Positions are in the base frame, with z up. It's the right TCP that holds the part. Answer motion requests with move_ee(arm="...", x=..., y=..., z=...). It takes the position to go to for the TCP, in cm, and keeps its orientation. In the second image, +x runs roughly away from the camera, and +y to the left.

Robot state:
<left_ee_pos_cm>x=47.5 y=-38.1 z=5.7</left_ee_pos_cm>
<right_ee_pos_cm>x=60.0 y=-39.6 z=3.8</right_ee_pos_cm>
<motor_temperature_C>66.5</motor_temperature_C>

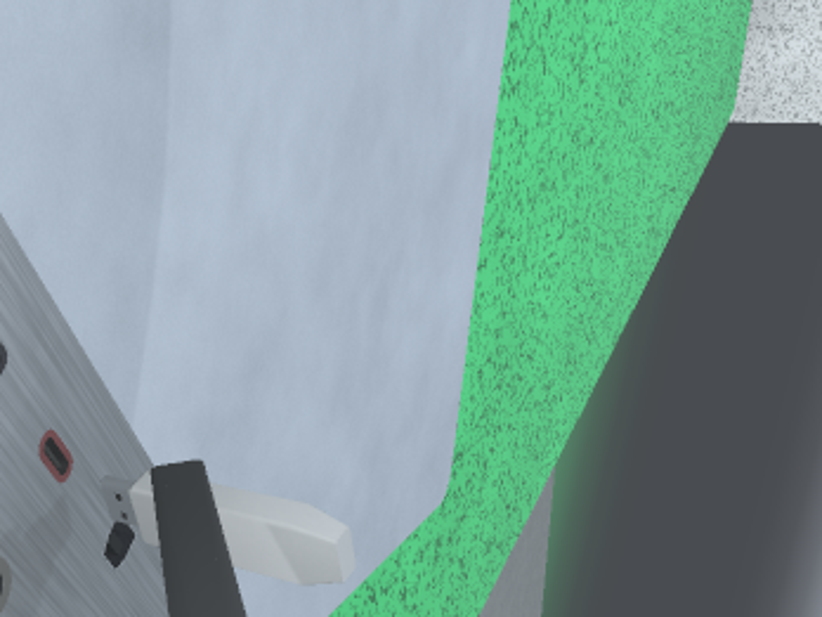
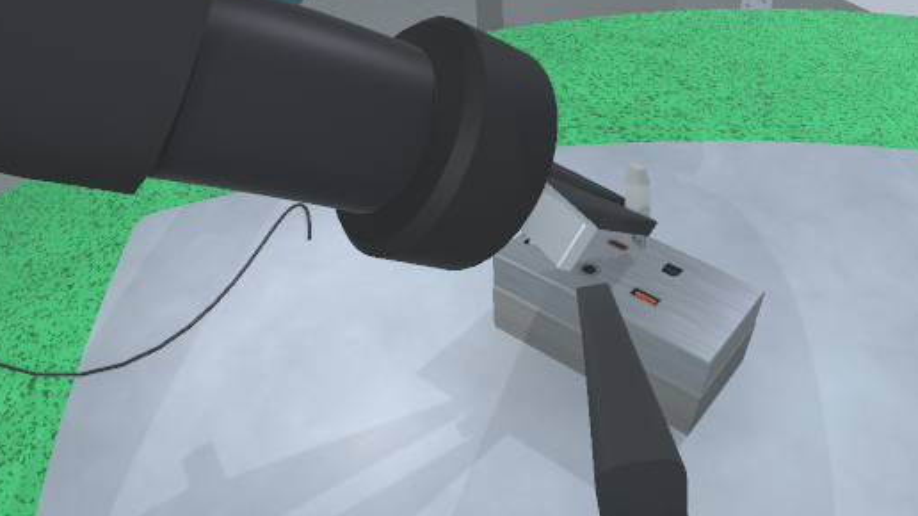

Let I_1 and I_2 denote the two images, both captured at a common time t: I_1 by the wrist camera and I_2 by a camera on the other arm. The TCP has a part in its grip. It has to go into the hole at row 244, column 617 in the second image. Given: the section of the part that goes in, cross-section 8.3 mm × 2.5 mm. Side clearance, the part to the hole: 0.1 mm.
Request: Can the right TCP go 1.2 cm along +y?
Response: move_ee(arm="right", x=60.0, y=-38.4, z=3.8)
